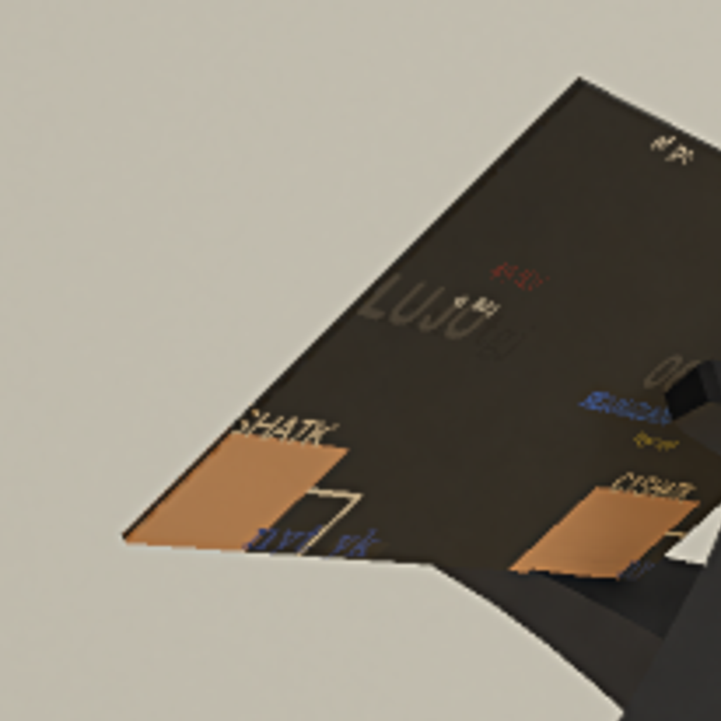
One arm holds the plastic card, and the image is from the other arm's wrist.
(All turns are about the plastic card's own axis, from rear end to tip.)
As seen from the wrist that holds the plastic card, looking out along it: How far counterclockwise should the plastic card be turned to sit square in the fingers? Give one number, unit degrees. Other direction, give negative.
+14
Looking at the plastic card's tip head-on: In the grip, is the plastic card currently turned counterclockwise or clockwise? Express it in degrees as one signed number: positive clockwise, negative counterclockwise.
-14
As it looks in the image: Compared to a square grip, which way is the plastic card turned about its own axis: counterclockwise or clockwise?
counterclockwise
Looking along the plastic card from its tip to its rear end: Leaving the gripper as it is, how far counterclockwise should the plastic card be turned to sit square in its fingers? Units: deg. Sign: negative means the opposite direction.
-14
